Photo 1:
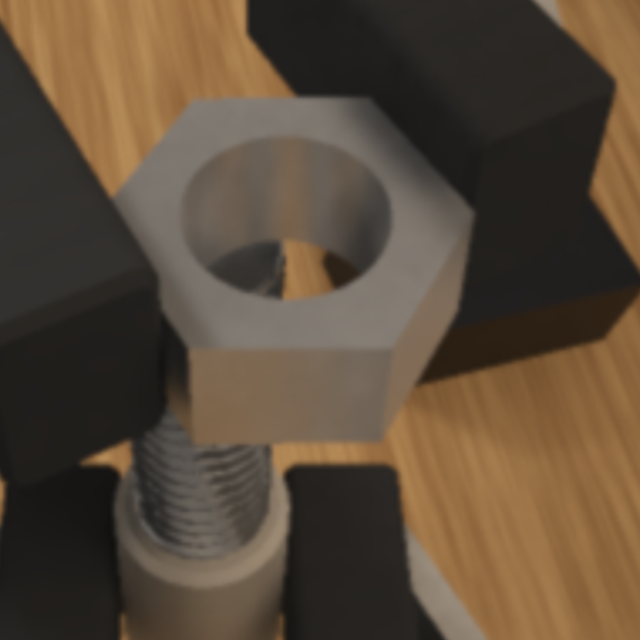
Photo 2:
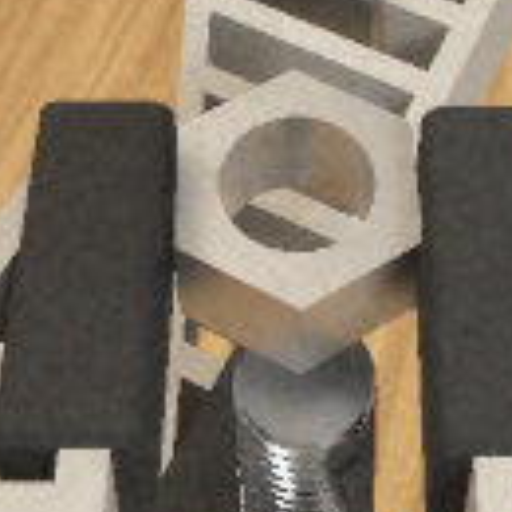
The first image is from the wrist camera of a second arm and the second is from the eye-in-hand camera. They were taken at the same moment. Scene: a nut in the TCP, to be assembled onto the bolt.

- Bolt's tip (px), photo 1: (201, 243)
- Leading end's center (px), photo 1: (282, 316)
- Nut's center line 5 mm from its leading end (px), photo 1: (284, 242)
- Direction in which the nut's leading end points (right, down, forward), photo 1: [0.02, 0.69, 0.73]
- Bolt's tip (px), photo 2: (305, 377)
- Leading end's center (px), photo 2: (295, 251)
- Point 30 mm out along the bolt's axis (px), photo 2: (298, 22)
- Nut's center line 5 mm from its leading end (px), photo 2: (296, 201)
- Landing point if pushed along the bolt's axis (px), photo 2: (296, 268)
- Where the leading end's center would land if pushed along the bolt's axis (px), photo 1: (280, 340)
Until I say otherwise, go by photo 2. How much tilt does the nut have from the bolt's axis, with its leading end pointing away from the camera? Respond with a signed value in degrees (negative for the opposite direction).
0
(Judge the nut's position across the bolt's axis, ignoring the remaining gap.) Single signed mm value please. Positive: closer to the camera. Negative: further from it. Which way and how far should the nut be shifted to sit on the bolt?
6.5
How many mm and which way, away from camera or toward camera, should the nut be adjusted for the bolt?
6.5 mm toward the camera.
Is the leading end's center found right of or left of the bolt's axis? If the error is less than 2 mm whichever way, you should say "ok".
ok
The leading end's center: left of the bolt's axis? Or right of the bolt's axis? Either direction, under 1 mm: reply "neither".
neither
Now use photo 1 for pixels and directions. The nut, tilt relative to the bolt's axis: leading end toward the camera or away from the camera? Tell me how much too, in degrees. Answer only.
Away, 1 degree
